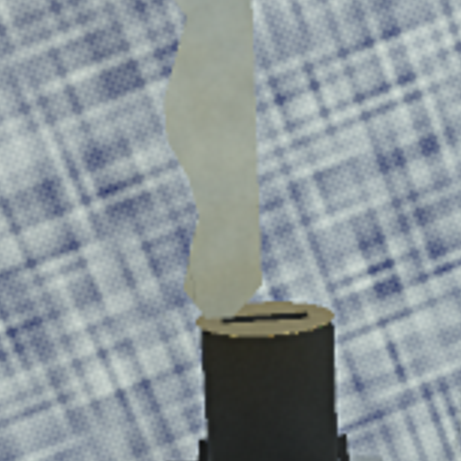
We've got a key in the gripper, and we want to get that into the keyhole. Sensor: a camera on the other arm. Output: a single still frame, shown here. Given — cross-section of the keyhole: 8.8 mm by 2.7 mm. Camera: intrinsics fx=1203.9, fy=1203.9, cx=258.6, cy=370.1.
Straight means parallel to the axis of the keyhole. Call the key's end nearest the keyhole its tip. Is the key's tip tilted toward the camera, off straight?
No.
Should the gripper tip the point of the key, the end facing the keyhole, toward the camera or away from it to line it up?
Toward the camera
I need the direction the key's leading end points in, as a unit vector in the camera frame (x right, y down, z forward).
[0.03, 0.92, 0.40]
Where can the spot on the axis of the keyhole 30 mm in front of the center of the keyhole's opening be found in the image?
(249, 11)
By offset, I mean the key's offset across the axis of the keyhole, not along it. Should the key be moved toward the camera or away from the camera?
away from the camera
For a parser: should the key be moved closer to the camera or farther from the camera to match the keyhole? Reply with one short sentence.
It should be moved farther from the camera.
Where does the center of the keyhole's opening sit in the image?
(264, 318)
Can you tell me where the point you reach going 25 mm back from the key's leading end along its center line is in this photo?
(205, 41)
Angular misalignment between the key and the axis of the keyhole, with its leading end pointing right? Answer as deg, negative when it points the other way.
-1
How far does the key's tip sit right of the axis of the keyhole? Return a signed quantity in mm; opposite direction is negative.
-4.4
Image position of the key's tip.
(219, 314)
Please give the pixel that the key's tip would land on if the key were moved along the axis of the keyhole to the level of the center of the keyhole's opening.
(221, 344)
